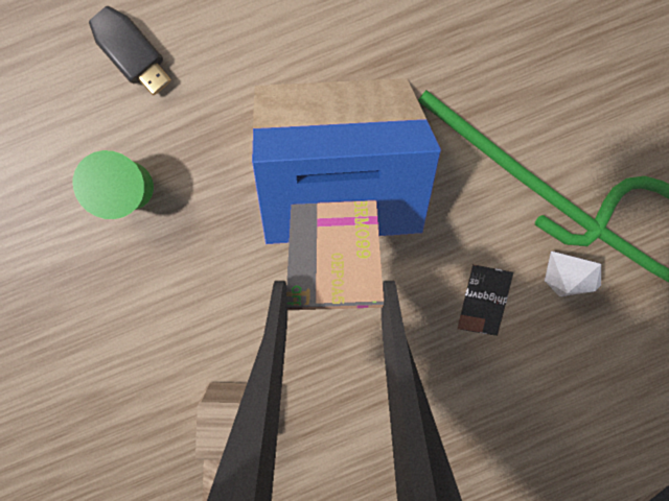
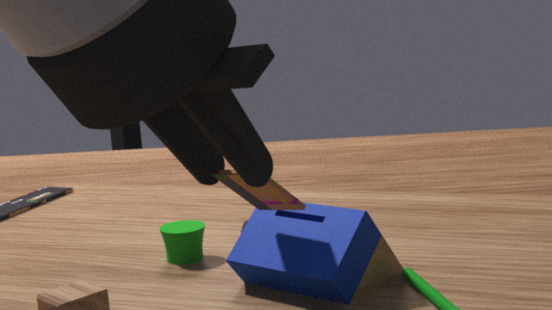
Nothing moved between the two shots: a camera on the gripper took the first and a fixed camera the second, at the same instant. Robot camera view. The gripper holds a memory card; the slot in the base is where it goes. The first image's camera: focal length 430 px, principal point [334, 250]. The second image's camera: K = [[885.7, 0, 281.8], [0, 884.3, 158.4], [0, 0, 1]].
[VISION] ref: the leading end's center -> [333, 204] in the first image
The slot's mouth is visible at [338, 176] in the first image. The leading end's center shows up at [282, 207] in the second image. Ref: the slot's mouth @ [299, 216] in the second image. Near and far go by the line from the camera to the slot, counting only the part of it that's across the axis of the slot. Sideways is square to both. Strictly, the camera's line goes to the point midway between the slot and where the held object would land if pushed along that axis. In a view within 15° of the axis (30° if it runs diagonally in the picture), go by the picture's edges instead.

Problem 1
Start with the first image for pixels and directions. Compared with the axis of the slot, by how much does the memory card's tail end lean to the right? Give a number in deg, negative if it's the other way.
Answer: -7
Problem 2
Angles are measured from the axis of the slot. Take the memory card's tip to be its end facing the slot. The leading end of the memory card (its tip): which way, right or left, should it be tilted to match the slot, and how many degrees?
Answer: Left, 7°
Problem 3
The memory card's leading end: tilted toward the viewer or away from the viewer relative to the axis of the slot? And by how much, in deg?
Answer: toward, 10°
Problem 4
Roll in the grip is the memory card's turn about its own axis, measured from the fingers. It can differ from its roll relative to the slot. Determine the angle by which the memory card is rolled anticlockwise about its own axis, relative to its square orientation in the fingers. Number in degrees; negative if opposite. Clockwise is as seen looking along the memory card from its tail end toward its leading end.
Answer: 3
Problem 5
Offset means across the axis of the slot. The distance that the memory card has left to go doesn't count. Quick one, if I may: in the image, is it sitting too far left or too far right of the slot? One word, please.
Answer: left
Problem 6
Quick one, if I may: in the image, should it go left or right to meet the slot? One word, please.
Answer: right
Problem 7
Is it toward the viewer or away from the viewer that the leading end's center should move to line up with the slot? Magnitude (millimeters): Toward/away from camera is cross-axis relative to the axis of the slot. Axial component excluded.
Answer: toward, 2.4 mm
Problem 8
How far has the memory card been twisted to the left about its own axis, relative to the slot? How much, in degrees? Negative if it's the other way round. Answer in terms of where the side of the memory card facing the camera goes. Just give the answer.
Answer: 4
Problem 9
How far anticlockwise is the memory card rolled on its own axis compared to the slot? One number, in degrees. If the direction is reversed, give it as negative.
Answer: 4
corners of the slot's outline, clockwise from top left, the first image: [296, 175], [381, 170], [380, 178], [296, 183]
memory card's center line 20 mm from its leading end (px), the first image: [334, 265]
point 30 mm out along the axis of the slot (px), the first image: [352, 251]
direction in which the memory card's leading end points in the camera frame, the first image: [-0.01, -0.85, 0.53]
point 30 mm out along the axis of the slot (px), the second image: [267, 171]
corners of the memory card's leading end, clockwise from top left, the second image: [261, 205], [306, 205], [304, 210], [259, 210]
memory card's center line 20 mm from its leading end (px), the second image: [252, 185]
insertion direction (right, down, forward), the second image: [0.44, 0.63, 0.64]
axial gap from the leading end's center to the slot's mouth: 8.9 mm
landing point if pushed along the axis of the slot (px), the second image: [291, 220]
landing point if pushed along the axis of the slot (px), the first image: [330, 184]
